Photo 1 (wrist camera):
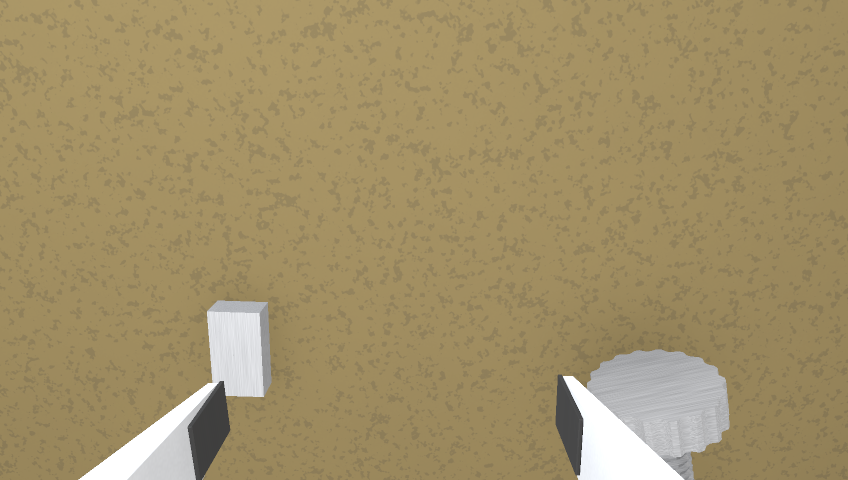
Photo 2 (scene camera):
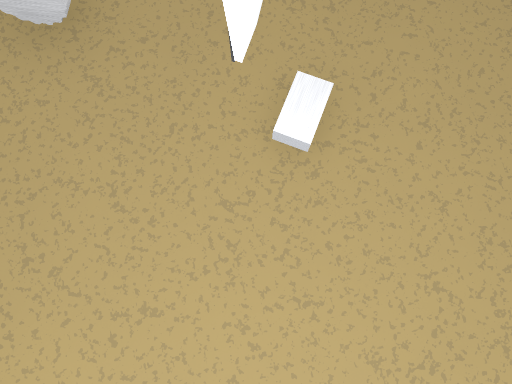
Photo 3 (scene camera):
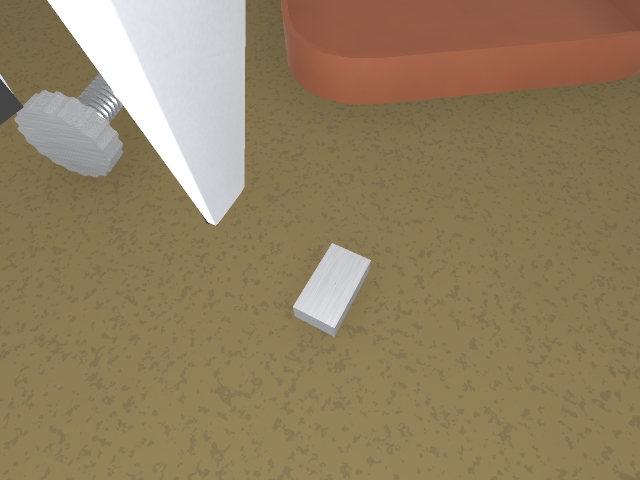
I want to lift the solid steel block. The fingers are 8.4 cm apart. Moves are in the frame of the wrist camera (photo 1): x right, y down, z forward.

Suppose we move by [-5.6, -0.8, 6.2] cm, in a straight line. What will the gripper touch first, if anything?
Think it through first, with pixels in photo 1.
Path of the gripper's tip: [391, 402] to [250, 329]
Height above the table: 8.2 cm to 2.0 cm
Nothing is in the way.
Answer: Nothing

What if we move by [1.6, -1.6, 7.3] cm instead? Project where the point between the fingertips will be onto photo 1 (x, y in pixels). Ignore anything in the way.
[442, 305]
